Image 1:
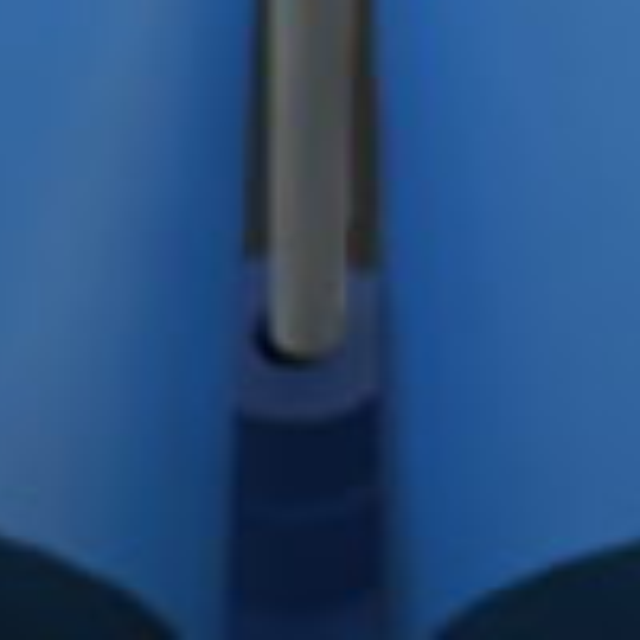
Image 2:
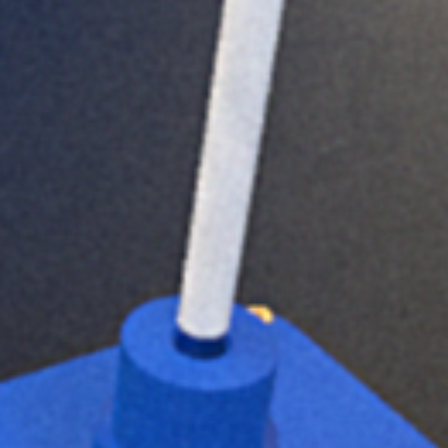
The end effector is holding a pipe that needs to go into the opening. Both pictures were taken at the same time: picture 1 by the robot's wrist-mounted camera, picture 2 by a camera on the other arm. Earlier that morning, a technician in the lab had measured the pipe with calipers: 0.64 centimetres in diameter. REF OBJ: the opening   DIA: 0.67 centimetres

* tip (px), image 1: (307, 329)
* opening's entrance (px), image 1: (291, 334)
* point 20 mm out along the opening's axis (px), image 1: (292, 198)
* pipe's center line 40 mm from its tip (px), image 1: (312, 25)
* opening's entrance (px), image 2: (200, 341)
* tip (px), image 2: (203, 322)
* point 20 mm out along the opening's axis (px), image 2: (221, 211)
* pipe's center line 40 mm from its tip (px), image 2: (246, 47)
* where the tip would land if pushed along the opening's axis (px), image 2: (201, 333)
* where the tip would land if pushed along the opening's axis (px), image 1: (307, 341)

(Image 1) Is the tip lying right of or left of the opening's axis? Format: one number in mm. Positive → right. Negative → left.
1

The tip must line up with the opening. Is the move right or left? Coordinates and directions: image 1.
left

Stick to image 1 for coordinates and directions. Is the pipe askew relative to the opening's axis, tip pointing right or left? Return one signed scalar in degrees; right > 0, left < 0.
0
